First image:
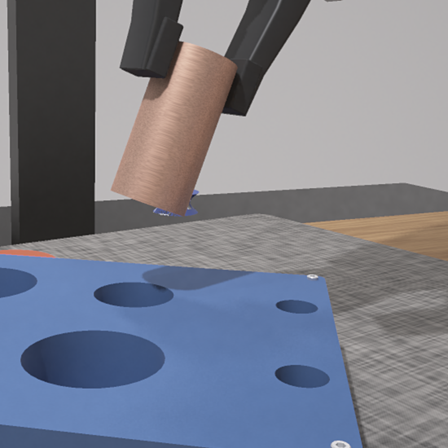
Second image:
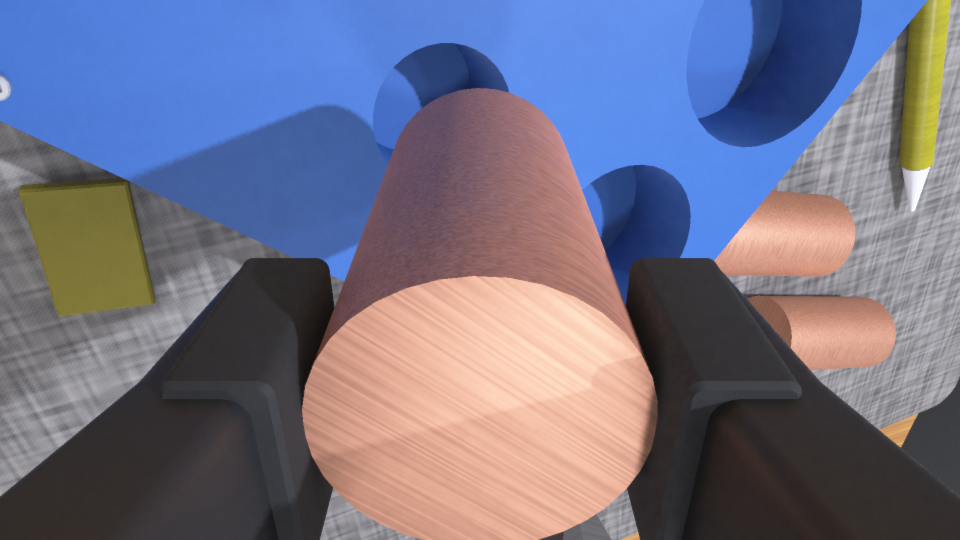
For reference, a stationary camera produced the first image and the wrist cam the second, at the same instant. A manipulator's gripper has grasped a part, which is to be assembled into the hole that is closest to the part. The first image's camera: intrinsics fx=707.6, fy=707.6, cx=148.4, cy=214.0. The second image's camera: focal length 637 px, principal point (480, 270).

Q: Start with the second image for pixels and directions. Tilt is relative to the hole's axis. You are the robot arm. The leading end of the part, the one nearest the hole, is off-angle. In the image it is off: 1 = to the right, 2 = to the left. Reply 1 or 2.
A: 1
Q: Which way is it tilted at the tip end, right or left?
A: right
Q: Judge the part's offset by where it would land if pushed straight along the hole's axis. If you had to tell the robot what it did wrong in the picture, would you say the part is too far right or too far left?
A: I'd say it's too far left.
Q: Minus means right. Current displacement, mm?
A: 5.6 mm
